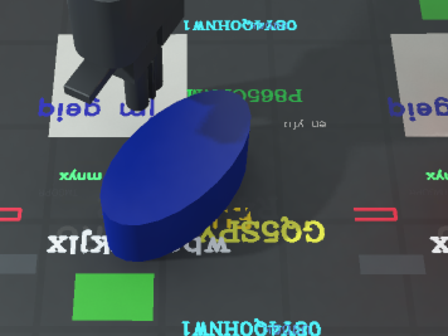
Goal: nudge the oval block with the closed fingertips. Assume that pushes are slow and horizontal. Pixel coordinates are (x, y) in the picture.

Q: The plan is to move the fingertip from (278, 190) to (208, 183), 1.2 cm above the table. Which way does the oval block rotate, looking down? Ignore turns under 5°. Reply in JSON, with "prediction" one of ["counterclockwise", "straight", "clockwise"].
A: {"prediction": "straight"}
